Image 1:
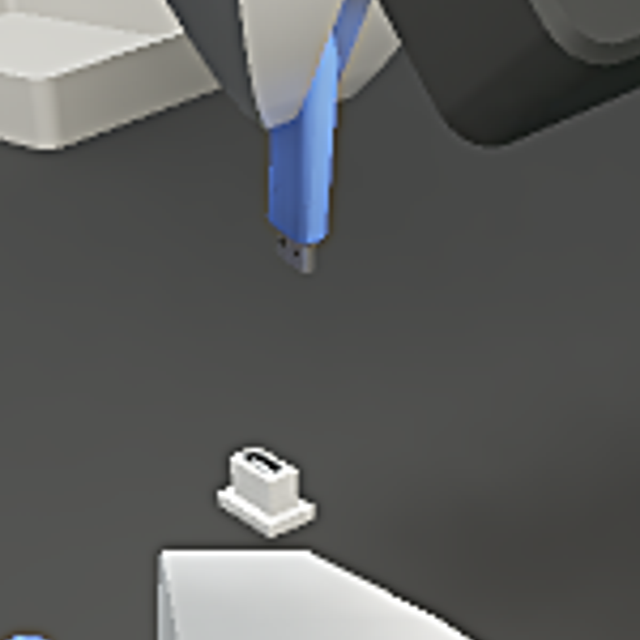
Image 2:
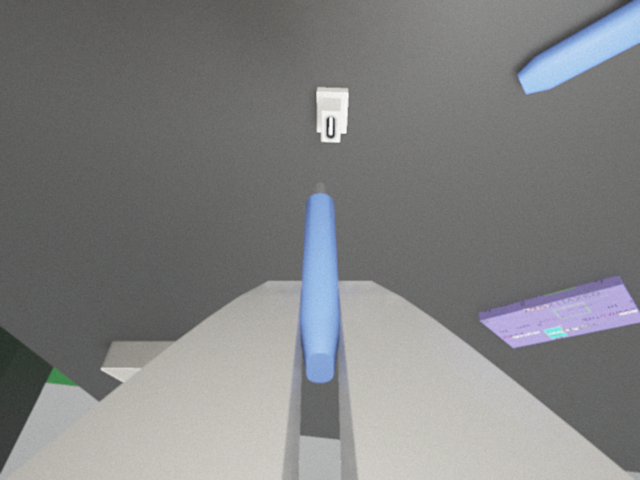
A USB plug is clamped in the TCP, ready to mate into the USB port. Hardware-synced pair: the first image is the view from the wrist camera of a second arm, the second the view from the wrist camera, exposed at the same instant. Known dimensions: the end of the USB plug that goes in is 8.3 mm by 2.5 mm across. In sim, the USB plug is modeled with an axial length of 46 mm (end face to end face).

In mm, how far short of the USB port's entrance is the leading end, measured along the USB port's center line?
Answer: 43.9 mm

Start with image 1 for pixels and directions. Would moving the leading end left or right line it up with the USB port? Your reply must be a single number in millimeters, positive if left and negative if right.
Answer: 7.6

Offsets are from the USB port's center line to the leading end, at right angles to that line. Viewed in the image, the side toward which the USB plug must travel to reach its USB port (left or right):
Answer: Left

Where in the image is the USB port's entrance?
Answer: [262, 462]

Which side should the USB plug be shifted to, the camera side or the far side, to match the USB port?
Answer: The far side, 10.2 mm.

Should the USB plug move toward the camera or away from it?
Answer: away

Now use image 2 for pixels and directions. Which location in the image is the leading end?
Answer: [320, 197]

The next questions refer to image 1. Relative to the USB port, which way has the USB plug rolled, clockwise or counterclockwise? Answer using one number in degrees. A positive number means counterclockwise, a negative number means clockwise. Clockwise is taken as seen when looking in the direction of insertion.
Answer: 0

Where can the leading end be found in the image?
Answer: [294, 261]

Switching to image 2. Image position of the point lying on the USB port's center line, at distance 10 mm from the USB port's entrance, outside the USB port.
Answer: [328, 147]

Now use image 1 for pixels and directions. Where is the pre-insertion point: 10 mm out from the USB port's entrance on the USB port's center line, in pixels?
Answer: [259, 414]

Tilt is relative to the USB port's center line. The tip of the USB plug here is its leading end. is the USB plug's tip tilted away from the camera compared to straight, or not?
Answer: yes

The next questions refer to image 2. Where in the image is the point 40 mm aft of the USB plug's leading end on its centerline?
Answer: [320, 336]

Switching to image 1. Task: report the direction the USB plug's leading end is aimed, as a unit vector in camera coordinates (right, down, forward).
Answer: [0.05, 0.76, 0.65]

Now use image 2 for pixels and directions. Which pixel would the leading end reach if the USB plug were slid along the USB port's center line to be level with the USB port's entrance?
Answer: [330, 92]

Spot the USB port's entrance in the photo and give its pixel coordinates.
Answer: [330, 127]

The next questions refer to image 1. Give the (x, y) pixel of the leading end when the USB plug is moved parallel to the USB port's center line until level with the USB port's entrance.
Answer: [306, 488]

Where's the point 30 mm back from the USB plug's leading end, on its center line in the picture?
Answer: [303, 105]
